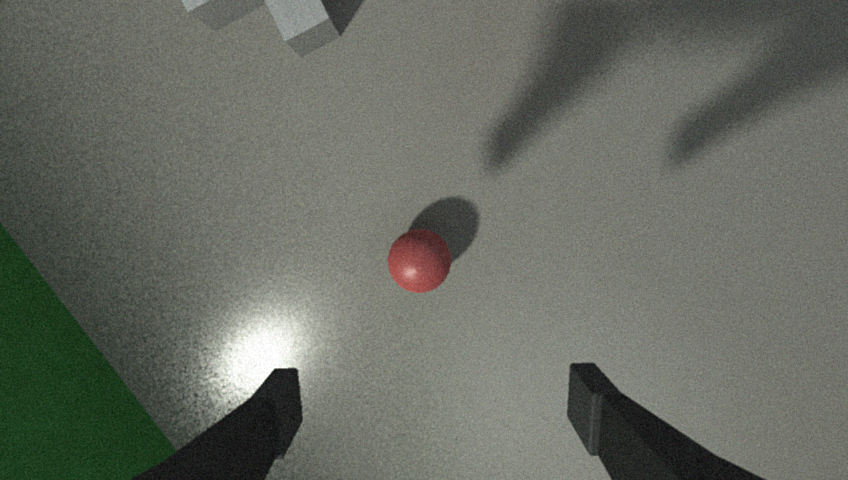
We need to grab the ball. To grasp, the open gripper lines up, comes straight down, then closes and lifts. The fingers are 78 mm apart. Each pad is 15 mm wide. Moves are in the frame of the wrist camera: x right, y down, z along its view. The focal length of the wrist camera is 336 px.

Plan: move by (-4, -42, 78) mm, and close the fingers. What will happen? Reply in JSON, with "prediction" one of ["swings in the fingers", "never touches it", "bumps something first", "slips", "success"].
{"prediction": "success"}

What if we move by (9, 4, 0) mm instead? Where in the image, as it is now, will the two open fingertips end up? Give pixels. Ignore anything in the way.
(332, 409) and (599, 405)

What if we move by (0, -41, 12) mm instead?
(314, 253) and (551, 247)

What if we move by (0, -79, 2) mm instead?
(303, 128) and (564, 120)

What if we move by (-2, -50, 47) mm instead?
(335, 230) and (516, 225)
